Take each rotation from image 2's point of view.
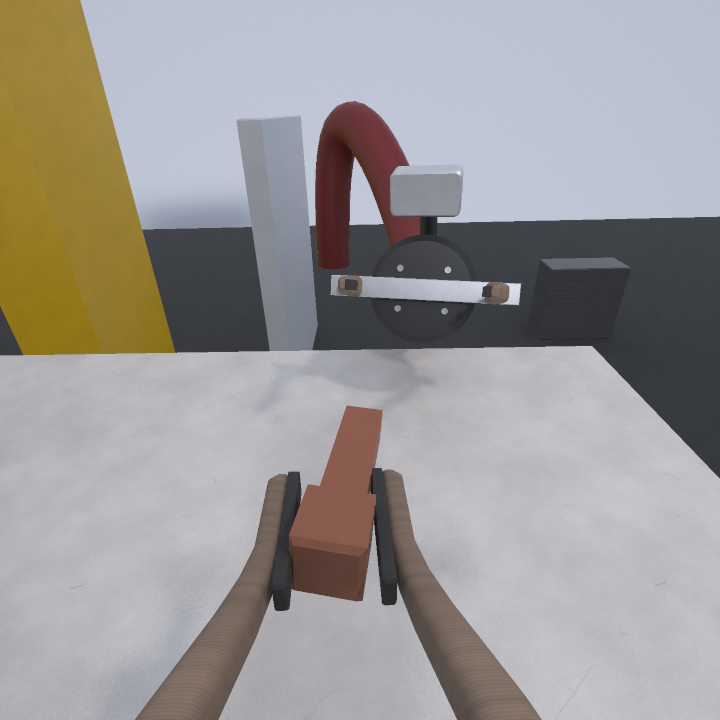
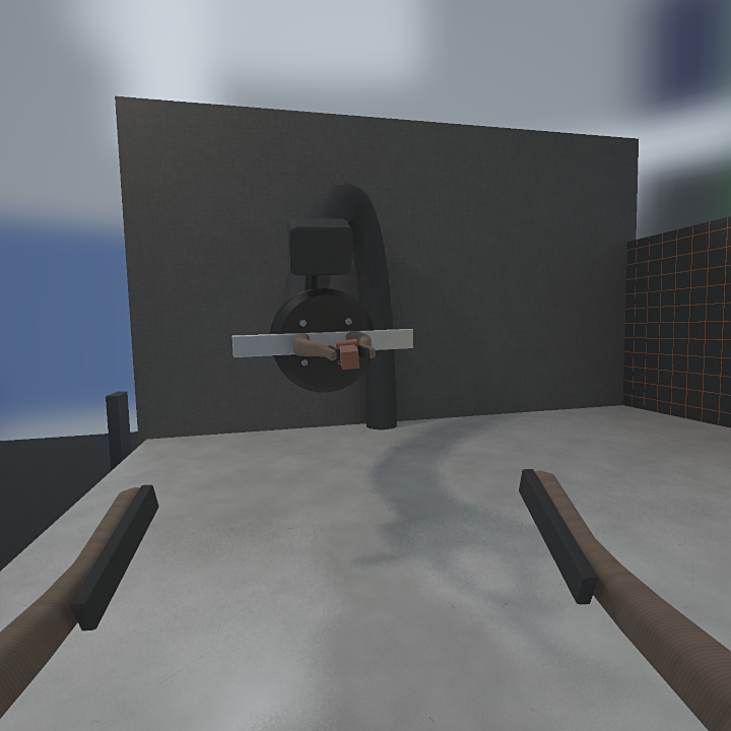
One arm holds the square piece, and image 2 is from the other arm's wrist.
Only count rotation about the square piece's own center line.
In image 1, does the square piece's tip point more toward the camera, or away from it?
Away
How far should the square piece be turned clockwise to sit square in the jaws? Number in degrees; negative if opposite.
4
